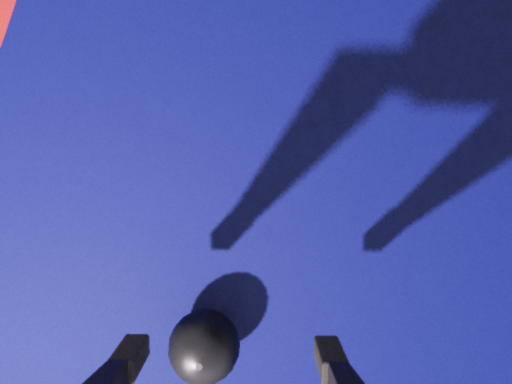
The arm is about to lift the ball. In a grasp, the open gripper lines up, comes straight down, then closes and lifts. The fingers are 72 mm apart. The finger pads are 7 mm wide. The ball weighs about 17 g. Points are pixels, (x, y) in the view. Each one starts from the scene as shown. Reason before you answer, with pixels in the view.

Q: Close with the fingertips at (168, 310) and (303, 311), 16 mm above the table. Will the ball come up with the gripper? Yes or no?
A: Way in: clear.
The fingers overlap it by 14 mm from their tips.
They only catch its edge, so the first finger pushes it aside.
Answer: No

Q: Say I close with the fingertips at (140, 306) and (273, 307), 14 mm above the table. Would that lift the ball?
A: Way in: clear.
The fingers overlap it by 14 mm from their tips.
They only catch its edge, so the first finger pushes it aside.
Answer: No
